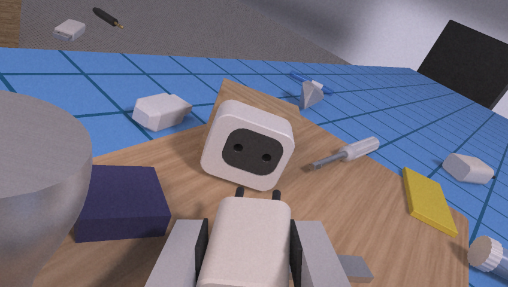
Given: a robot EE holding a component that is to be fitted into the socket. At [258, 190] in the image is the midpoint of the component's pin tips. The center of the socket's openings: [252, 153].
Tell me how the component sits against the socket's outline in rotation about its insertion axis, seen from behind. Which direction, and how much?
Counterclockwise, 21 degrees
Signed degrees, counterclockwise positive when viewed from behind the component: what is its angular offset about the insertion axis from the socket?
+21
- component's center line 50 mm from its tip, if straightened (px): [258, 265]
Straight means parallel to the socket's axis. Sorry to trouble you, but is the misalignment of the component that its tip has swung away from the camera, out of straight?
No
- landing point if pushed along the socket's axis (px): [258, 152]
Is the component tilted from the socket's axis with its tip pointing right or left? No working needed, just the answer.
right
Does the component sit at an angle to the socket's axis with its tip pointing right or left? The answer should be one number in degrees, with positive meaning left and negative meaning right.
-5
